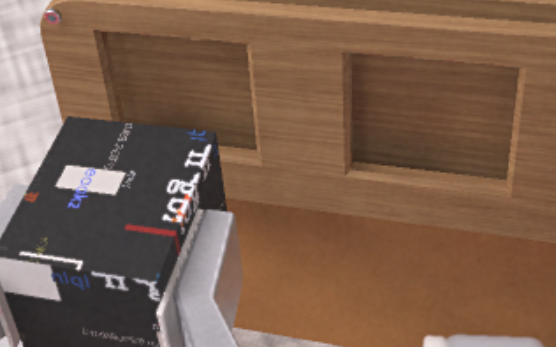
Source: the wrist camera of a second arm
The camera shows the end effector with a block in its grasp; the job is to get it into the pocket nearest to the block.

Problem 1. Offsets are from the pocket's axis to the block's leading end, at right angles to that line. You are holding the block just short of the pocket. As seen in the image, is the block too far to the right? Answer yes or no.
Yes

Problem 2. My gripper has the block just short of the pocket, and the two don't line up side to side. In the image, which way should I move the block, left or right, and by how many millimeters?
Left, 1.9 mm

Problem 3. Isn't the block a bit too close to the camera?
No

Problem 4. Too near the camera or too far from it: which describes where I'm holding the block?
Too far from it.
